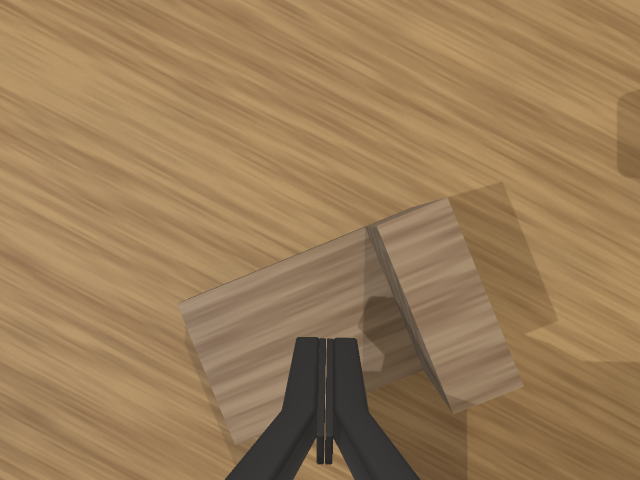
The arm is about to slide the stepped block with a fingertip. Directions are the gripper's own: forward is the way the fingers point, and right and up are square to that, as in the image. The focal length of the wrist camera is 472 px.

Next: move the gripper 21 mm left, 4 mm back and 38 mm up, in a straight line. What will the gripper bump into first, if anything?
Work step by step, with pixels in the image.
Path of the gripper's tip: [326, 352] to [235, 249]
Height above the table: 48 mm to 72 mm
Nothing is in the way.
Answer: Nothing
